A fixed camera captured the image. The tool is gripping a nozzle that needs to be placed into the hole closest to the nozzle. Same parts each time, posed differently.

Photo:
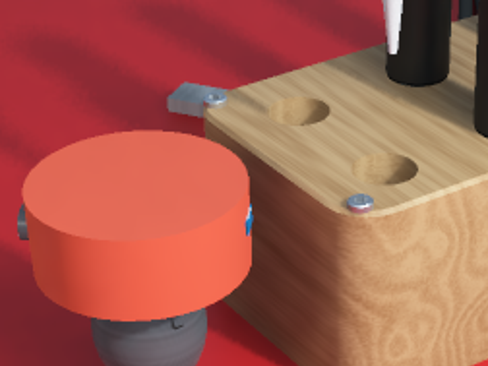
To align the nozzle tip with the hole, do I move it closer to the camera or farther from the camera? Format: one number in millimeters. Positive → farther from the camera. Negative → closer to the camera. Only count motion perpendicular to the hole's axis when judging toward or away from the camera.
-1
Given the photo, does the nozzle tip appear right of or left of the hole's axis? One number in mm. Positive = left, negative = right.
-2
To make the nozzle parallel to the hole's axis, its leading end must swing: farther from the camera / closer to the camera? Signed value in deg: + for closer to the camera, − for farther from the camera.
-6
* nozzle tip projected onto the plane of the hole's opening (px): (391, 167)
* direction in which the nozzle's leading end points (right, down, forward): [0.03, 0.84, 0.54]

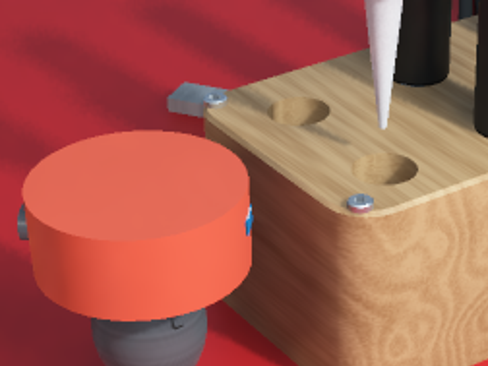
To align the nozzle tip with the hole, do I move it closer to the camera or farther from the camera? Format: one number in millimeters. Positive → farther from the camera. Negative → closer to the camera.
-5
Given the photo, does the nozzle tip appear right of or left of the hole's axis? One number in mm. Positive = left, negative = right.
+1
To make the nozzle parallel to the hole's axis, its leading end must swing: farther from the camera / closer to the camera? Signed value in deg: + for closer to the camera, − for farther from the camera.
0
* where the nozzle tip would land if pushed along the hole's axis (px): (382, 159)
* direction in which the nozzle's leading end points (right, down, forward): [0.02, 0.78, 0.62]

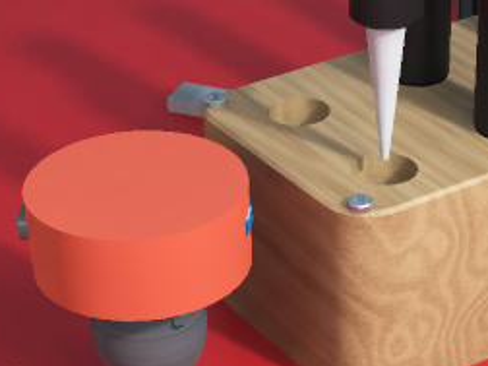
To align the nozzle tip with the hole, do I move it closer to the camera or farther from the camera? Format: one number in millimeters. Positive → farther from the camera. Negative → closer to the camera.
0
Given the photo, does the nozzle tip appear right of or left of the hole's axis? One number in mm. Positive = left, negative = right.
0
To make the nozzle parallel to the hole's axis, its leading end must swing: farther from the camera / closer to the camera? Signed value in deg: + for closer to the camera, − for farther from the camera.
0
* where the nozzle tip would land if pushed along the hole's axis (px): (384, 168)
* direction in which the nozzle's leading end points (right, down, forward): [0.02, 0.78, 0.62]

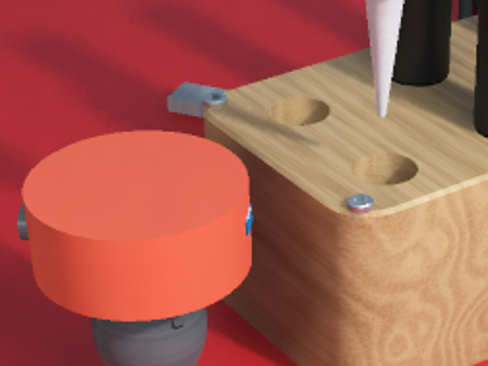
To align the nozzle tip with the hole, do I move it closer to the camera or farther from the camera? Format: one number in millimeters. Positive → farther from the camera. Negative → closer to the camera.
+2
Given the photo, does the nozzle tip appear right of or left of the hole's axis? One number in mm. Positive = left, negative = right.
+1
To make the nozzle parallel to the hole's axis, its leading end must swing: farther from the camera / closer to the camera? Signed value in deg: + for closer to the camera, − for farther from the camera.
+8
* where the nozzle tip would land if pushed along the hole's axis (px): (381, 173)
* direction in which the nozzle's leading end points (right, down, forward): [0.01, 0.68, 0.73]

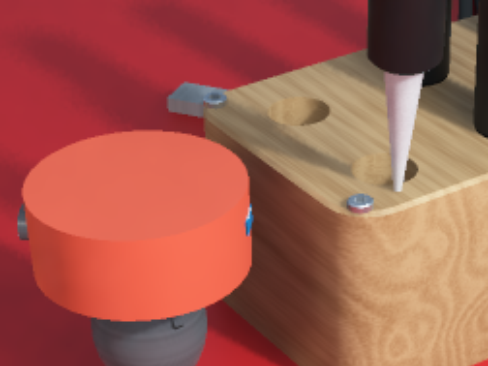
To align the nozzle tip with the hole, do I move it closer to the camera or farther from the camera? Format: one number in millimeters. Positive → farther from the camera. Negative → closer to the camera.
+11
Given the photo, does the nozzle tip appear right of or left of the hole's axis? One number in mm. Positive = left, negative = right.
-3
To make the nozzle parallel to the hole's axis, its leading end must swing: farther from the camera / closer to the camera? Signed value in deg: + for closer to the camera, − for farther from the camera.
+7
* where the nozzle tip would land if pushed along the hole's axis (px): (397, 190)
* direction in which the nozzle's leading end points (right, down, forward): [-0.01, 0.70, 0.71]

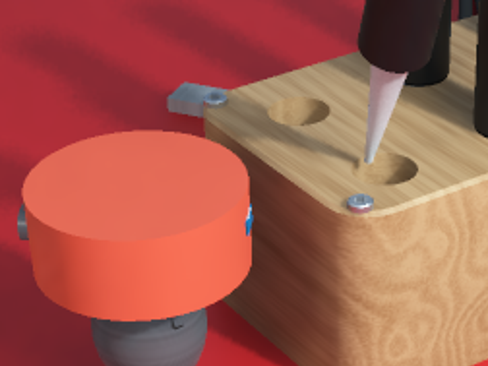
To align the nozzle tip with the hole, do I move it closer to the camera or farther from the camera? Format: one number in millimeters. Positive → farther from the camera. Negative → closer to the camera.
-2
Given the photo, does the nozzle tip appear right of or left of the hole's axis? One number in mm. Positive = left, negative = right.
+4
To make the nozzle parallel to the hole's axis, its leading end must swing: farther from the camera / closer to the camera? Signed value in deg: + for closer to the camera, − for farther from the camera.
+18
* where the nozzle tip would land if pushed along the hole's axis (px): (368, 165)
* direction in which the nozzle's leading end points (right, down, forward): [-0.13, 0.55, 0.83]
